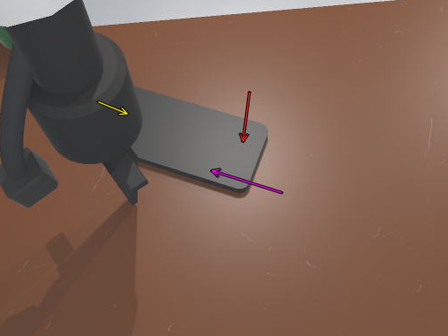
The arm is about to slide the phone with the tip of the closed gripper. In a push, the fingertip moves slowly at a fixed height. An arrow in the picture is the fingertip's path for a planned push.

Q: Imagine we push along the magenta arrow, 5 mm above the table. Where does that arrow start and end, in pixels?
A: From [281, 192] to [211, 170]

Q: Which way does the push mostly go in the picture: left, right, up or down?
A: left

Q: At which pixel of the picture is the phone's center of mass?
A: [183, 137]

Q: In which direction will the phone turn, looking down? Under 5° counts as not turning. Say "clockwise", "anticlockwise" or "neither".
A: clockwise
